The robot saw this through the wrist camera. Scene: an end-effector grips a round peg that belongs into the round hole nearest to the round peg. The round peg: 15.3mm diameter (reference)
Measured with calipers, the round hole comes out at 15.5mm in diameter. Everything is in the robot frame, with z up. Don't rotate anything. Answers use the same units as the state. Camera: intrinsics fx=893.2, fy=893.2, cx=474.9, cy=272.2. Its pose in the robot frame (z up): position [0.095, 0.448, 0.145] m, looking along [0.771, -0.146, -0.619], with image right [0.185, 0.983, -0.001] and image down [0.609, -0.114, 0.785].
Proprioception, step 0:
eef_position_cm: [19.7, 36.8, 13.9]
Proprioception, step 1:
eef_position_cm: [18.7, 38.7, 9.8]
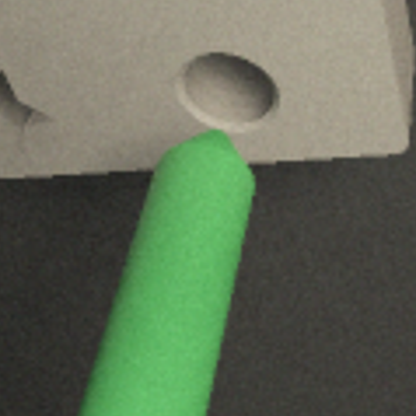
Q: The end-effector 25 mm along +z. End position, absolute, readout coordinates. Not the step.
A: [18.7, 38.7, 12.3]
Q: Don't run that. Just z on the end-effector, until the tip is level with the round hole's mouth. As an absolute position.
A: [18.7, 38.7, 8.7]
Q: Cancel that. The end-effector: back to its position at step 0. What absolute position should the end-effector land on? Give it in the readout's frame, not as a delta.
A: [19.7, 36.8, 13.9]
